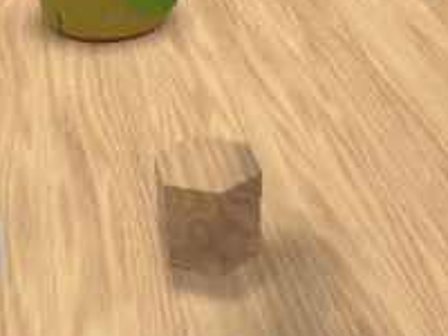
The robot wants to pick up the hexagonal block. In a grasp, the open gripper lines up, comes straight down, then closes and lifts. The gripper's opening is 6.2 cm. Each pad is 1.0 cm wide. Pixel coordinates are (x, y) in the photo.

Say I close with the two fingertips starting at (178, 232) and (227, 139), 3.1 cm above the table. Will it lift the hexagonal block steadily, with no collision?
Yes
